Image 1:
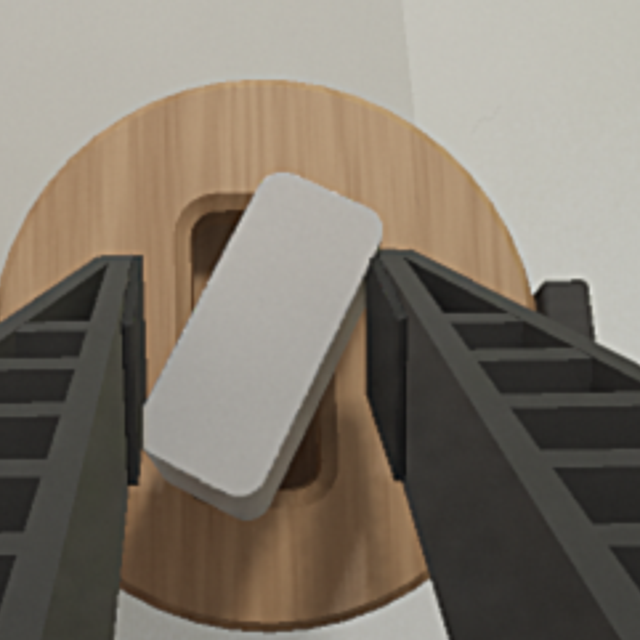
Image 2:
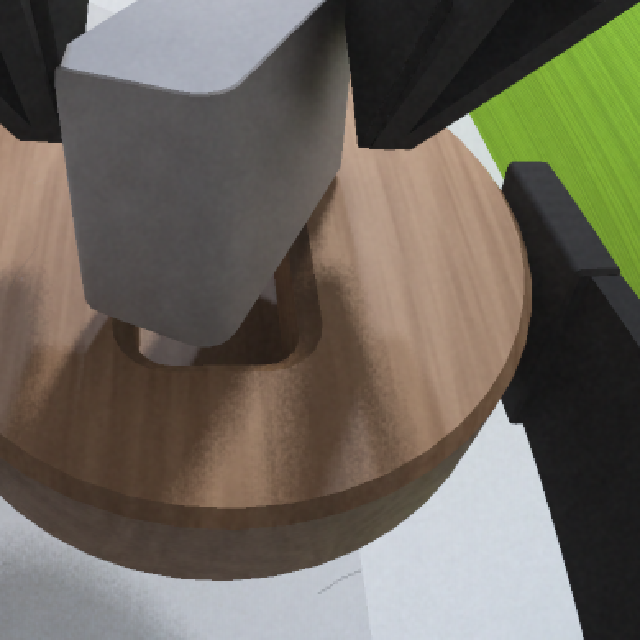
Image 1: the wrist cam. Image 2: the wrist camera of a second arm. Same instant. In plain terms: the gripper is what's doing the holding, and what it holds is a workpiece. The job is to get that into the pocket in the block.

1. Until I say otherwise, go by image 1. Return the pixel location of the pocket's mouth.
x=254, y=345
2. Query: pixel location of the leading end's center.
x=266, y=372
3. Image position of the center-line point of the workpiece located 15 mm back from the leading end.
x=263, y=345
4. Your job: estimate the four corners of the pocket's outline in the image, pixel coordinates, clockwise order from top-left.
x=188, y=208, x=312, y=205, x=324, y=490, x=194, y=492
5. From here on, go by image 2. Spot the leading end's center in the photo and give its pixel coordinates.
x=227, y=221
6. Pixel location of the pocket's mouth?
x=212, y=215
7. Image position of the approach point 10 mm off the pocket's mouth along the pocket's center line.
x=216, y=143
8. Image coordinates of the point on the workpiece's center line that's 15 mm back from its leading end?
x=228, y=88
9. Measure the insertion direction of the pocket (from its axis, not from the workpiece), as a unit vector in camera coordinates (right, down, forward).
[0.00, 0.70, 0.71]
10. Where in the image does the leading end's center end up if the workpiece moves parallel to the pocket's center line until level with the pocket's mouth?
x=226, y=239
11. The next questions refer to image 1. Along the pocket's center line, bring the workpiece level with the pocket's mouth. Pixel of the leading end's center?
x=265, y=374
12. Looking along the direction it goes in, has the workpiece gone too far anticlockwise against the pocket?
No
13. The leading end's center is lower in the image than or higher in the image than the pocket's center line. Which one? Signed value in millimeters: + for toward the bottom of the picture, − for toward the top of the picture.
+4
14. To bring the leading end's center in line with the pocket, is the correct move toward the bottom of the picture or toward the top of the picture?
up
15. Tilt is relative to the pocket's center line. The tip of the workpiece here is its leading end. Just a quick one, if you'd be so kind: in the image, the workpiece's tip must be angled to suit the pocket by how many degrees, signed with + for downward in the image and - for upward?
-9°
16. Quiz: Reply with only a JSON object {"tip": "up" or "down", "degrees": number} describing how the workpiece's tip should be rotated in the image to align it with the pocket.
{"tip": "up", "degrees": 9}
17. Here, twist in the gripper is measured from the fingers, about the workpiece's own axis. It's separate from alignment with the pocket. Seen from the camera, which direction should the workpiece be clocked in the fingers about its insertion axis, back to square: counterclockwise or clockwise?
counterclockwise
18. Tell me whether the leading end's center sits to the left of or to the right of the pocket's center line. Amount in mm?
1 mm right
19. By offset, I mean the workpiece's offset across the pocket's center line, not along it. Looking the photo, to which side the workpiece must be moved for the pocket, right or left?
Left
